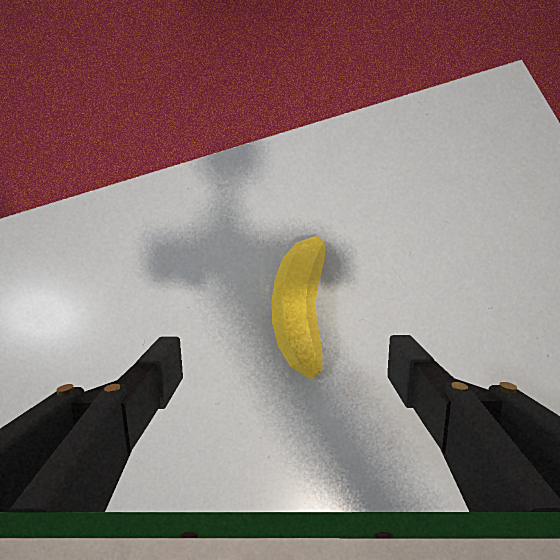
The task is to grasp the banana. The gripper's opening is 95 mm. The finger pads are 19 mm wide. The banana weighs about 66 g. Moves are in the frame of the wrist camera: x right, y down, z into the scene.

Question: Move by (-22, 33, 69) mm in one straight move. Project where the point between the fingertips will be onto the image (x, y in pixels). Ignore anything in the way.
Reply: (250, 383)

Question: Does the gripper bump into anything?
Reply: No.
